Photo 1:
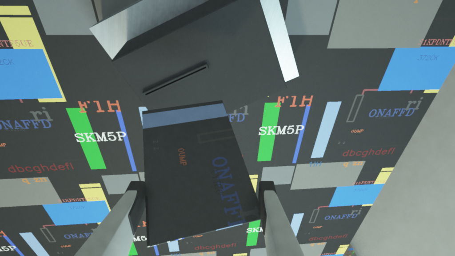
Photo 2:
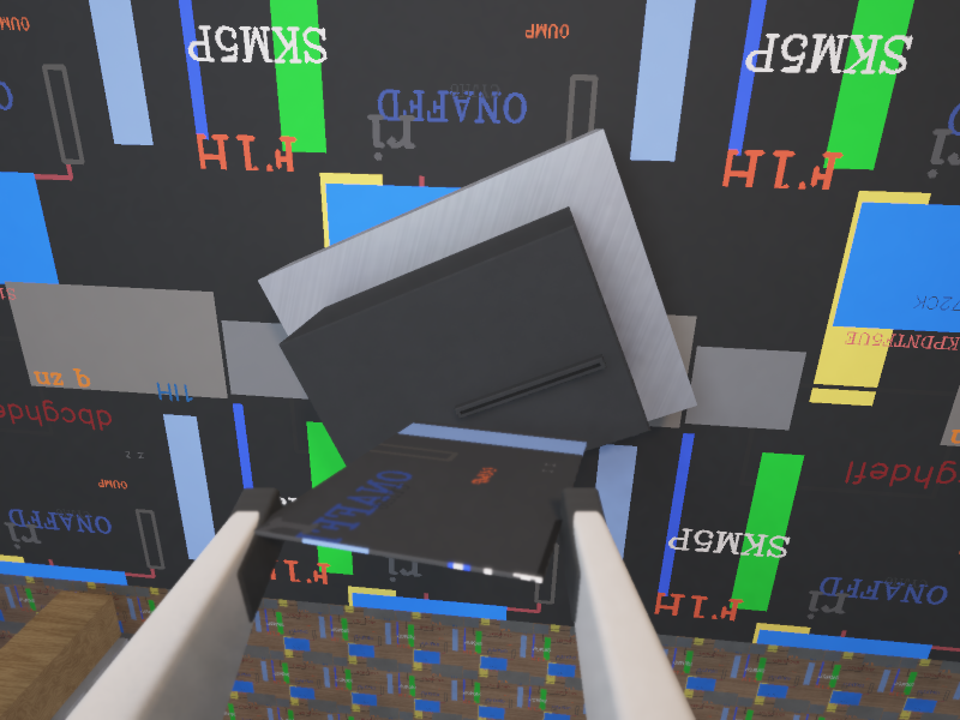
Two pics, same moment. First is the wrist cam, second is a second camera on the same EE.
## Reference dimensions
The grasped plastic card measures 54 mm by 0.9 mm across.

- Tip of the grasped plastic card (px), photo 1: [183, 105]
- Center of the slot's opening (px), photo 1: [175, 81]
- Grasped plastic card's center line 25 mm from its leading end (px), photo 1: [188, 132]
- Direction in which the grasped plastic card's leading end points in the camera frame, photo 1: [-0.25, -0.73, 0.64]
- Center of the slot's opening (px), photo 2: [528, 389]
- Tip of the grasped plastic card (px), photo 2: [498, 430]
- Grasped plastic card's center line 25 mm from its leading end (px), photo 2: [477, 454]
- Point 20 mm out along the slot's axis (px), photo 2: [526, 413]
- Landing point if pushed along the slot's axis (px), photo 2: [506, 384]
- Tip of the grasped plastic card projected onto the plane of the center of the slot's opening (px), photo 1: [185, 82]
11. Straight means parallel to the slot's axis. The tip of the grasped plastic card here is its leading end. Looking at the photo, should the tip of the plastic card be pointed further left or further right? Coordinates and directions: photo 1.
It should be pointed further right.
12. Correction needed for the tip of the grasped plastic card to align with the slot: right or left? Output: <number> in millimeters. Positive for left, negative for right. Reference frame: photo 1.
8.3
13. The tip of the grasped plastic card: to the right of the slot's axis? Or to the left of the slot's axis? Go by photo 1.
Right
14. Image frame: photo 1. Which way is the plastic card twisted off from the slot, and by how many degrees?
Clockwise, 23°
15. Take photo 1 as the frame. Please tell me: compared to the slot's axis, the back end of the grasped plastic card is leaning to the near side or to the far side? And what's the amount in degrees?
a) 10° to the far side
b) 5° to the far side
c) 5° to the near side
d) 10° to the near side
a
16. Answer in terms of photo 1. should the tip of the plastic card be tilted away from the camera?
yes
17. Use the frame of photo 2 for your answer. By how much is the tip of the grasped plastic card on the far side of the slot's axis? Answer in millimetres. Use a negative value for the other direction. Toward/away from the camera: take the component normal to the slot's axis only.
-0.9
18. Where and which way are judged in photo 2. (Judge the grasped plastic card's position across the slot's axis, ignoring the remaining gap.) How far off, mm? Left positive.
8.3 mm
